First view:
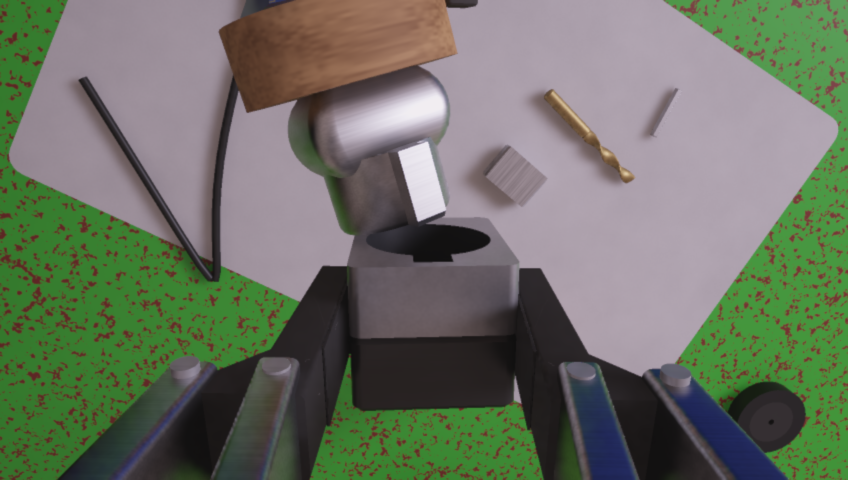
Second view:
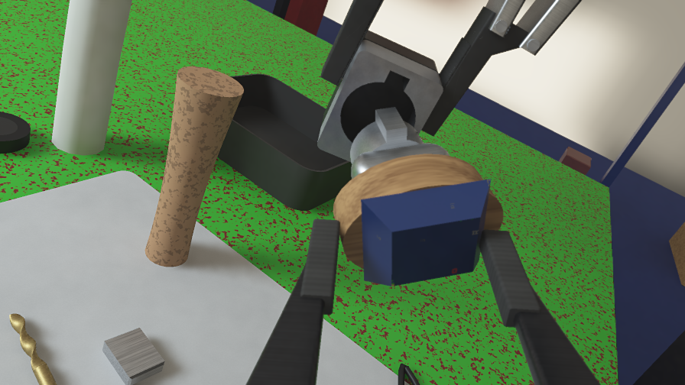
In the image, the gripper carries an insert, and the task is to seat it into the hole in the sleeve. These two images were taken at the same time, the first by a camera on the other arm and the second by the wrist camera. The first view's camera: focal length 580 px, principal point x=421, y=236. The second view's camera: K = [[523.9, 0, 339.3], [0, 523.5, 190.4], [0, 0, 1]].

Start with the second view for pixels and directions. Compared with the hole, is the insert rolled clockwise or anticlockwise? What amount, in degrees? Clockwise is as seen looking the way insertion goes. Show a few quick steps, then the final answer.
Across its tip, its midline runs from x=351, y=154 to x=417, y=144
Matched to the hole, that would run from x=354, y=140 to x=413, y=157
So it's rolled about 27° anticlockwise
Answer: Anticlockwise, 27°
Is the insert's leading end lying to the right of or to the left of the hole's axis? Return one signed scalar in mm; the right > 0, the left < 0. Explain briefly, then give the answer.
Tip at x=384, y=149, hole at x=377, y=118
Gap along the axis ≈ 3.8 mm
Pushed straight in, it lands at x=384, y=145
Its miss has a component of 6.5 px to the right
Scale that way ≈ 2.44 px/mm
Offset = 6.5 / 2.44 = 2.7 mm
Answer: 2.7
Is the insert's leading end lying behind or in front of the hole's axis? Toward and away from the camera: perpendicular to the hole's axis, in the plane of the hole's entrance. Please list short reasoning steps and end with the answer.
The second view: tip at x=384, y=149, hole at x=377, y=118
The first view: tip at x=396, y=215, hole at x=428, y=238
Let g be the gap along the axis, d the offset away from the second view's camera, and s the offset to the right in the second view
s ≈ 2.6 mm
In the second view it looks 12.5 mm out along the axis: 0.39 g + 0.92 d - 0.01 s = 12.5
In the first view it looks 6.0 mm out along the axis: 0.97 g + 0.22 d - 0.12 s = 6.0
Solving: g = 3.8 mm, d = 12.0 mm
Answer: Behind
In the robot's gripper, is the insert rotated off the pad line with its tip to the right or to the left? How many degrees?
Left, 14°
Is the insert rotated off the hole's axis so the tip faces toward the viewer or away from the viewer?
Toward
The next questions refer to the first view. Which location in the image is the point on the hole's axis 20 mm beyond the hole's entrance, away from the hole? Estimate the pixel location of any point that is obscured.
x=428, y=156
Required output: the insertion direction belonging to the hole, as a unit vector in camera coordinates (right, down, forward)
[0.00, 0.97, 0.25]
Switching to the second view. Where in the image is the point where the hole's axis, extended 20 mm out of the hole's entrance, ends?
x=377, y=139
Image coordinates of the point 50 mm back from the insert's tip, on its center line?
x=422, y=227
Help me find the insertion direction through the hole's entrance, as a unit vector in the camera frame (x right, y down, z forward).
[0.06, -0.51, 0.86]
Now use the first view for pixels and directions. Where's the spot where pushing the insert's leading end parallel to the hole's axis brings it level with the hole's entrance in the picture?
x=396, y=229
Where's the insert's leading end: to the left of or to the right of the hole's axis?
Left
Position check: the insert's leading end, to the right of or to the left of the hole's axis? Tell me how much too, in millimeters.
Left, 8.0 mm
